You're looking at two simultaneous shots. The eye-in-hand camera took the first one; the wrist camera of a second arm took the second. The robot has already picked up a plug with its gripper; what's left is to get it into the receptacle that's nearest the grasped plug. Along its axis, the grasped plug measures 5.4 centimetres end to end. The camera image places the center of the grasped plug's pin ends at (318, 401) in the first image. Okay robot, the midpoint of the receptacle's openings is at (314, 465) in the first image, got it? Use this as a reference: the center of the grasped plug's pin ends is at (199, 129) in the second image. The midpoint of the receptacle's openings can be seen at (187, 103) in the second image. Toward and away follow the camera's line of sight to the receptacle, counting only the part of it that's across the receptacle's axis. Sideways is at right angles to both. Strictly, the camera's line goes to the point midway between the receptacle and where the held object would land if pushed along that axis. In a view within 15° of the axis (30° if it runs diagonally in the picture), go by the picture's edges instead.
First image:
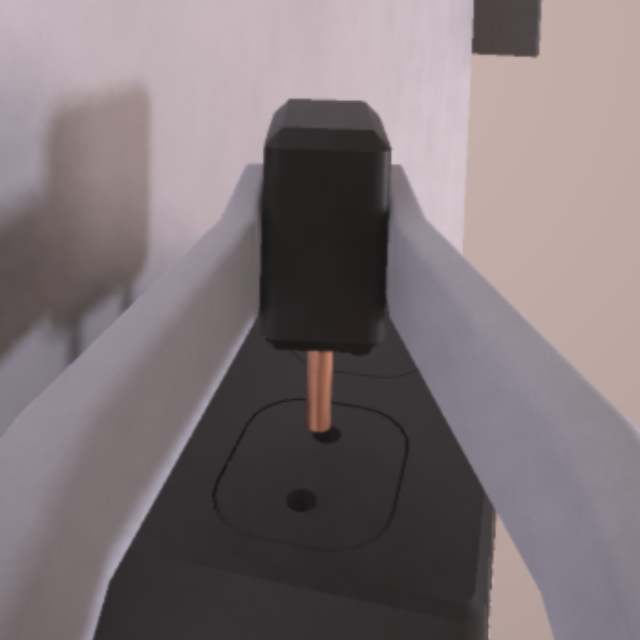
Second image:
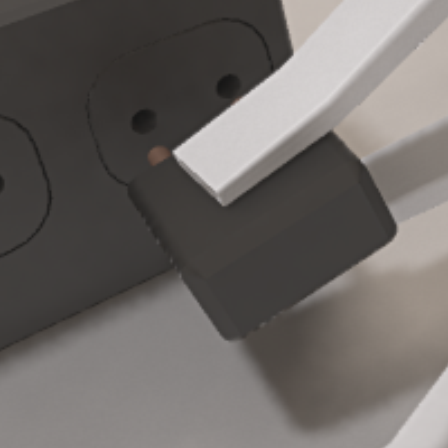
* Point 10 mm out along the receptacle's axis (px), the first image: (314, 416)
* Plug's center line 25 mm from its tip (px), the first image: (322, 269)
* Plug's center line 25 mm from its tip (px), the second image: (242, 185)
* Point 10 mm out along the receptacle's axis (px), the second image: (208, 122)
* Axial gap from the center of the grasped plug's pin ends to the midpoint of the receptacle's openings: 11.5 mm
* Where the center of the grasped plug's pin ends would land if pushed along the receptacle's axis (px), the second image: (175, 108)
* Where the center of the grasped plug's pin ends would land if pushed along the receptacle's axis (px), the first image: (318, 456)
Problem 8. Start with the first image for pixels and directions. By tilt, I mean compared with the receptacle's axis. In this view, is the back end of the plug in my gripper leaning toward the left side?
No
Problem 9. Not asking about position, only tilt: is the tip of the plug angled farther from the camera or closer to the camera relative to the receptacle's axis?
Closer
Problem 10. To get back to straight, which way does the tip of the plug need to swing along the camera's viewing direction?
Away from the camera
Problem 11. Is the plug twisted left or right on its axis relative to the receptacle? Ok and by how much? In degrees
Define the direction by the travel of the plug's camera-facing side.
13.4 deg right
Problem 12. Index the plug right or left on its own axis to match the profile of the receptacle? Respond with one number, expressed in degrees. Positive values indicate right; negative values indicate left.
-13.4
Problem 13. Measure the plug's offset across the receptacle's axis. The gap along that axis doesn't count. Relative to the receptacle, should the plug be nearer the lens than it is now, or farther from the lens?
Nearer
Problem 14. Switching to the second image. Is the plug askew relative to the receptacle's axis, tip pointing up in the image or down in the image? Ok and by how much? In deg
5.8 deg up
